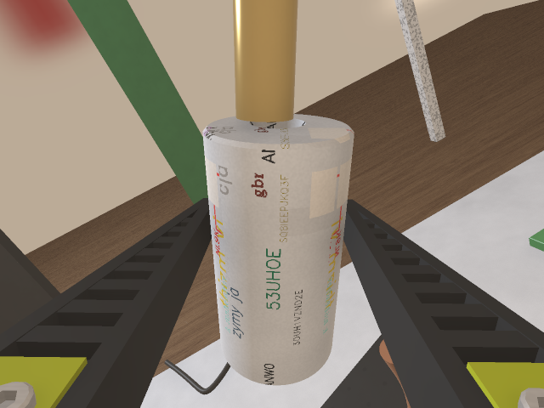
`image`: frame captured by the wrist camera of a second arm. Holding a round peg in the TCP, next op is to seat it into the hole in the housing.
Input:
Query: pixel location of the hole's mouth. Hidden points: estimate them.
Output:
(277, 122)
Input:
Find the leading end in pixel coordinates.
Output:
(264, 117)
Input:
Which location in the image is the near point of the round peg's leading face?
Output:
(264, 122)
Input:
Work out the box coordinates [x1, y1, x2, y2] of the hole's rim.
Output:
[249, 117, 305, 128]
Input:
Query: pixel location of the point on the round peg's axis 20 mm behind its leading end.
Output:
(265, 39)
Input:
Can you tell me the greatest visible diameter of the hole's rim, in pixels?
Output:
56 px
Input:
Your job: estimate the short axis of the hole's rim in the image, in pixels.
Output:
11 px
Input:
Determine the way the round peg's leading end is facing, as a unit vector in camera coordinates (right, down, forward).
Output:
[-0.02, 0.92, 0.38]
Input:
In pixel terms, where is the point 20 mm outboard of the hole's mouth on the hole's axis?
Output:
(278, 49)
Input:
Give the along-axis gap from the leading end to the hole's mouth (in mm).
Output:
2 mm
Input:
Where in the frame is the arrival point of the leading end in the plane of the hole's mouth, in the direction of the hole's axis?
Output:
(264, 125)
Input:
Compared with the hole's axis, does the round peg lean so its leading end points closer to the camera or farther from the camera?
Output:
Closer
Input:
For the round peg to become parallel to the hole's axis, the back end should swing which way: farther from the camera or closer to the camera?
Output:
Closer
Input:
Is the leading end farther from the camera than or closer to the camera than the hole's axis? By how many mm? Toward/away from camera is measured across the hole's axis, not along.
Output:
Closer, 5 mm
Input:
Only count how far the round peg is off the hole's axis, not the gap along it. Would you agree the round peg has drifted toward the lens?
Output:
Yes
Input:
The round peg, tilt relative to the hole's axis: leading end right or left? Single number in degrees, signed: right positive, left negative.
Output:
-0.8
